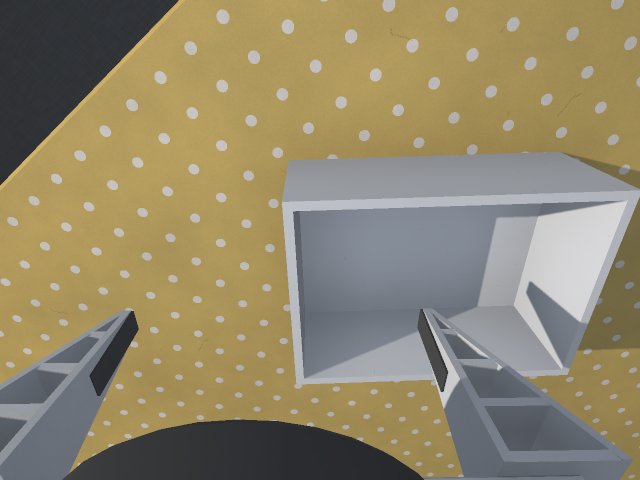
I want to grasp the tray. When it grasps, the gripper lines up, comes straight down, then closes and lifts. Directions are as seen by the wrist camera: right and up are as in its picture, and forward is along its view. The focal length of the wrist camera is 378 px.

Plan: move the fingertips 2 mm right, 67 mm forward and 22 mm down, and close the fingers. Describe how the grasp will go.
It's held firmly, and lifts cleanly.

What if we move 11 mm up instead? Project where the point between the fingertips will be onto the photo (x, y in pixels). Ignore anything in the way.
(278, 281)

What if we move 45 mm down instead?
(278, 465)

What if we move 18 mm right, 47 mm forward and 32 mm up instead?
(332, 221)

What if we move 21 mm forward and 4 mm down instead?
(285, 318)
